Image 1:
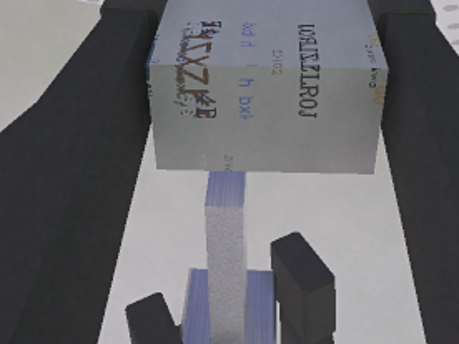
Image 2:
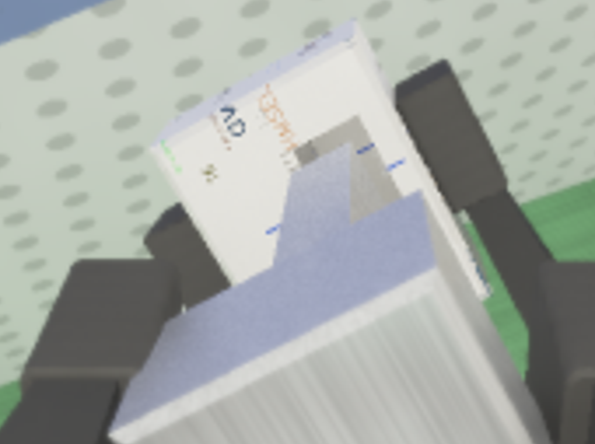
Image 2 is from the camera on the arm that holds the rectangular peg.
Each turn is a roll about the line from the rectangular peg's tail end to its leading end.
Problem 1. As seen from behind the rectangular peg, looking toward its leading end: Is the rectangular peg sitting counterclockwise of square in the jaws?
yes

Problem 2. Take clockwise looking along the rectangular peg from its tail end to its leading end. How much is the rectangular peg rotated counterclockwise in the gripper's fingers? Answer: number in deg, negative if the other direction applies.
28.6

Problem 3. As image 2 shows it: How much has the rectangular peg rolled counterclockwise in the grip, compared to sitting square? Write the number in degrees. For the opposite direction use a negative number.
28.6
